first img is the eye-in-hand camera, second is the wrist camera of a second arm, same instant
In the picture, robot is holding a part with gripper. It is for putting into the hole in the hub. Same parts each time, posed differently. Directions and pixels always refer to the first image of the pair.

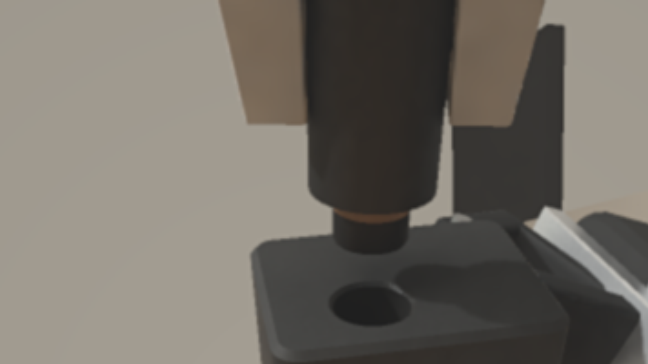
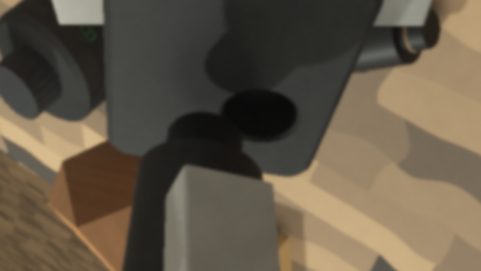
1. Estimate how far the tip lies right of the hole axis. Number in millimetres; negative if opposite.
0
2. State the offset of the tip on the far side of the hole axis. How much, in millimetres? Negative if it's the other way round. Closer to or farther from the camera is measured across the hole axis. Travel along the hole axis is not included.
7
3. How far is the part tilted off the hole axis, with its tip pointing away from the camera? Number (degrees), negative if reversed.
-1
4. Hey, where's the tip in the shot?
(370, 238)
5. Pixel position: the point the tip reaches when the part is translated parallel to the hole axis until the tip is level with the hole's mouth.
(369, 274)

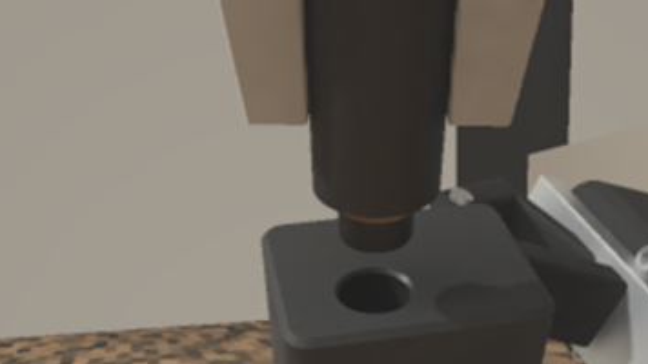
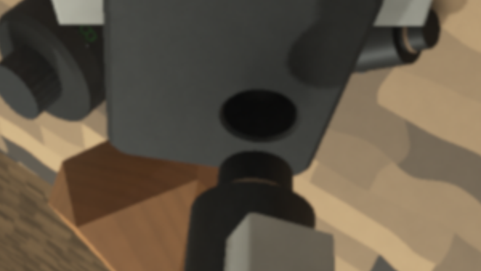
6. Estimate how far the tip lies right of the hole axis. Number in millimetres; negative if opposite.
0
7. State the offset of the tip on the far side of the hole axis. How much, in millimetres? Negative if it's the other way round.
0
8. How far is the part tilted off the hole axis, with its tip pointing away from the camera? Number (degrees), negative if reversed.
0
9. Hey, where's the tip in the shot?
(375, 233)
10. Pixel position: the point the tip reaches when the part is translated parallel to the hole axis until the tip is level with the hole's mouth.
(374, 290)
